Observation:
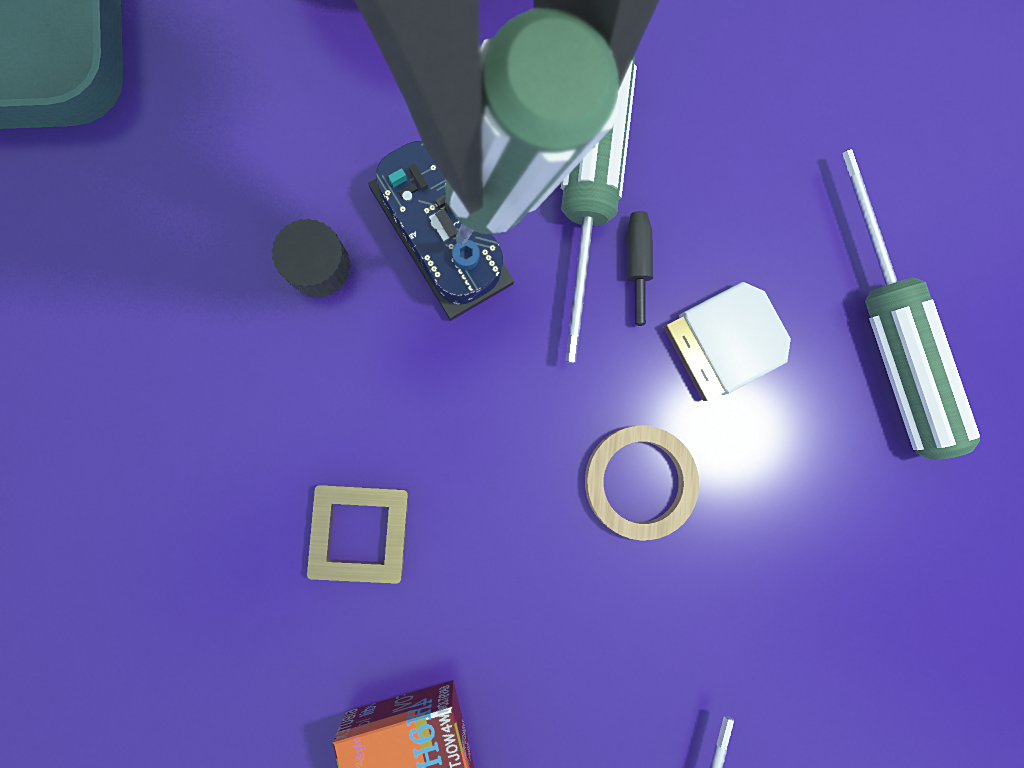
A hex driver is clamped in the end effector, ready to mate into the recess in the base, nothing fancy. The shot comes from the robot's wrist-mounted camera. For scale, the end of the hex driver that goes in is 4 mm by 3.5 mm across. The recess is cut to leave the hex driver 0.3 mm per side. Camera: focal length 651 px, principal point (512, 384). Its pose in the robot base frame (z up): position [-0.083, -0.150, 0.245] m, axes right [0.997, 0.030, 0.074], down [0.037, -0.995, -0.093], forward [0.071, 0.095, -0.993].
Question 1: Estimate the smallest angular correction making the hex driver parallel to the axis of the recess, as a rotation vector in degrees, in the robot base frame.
[-6, -7, 0]
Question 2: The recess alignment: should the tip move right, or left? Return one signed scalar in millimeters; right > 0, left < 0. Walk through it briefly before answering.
Tip at (461, 238), recess at (465, 252)
Gap along the axis ≈ 6.8 mm
Pushed straight in, it lands at (461, 245)
Its miss has a component of 4.7 px left
Scale that way ≈ 2.94 px/mm
Offset = 4.7 / 2.94 = 1.6 mm
So: 1.6
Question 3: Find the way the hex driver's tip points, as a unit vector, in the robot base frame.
[-0.12, 0.10, -0.99]
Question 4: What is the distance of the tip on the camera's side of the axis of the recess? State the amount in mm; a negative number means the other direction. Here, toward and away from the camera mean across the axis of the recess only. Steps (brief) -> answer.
Tip at (461, 238), recess at (465, 252)
Gap along the axis ≈ 6.8 mm
Pushed straight in, it lands at (461, 245)
Its miss has a component of 6.9 px farther from the camera
Scale that way ≈ 2.87 px/mm
Offset = 6.9 / 2.87 = 2.4 mm
So: -2.4
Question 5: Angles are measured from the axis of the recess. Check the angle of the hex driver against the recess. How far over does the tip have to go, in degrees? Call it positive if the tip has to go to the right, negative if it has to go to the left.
+7°
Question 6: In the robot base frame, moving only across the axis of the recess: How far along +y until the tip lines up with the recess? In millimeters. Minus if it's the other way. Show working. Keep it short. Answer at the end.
Move right ≈ 1.6 mm, along [1.00, 0.04, 0.00]
Move farther from the camera ≈ -2.4 mm, along [-0.04, 1.00, 0.00]
y: 1.6 × 0.04 + -2.4 × 1.0 = -2.3 mm
So: -2.3
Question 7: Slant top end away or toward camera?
away
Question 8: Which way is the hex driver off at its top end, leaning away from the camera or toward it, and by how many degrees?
Toward the camera, 6°
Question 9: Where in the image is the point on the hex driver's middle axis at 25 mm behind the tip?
(470, 221)
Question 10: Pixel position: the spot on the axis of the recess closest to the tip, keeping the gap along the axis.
(465, 245)
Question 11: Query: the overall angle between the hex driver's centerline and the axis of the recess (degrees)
9
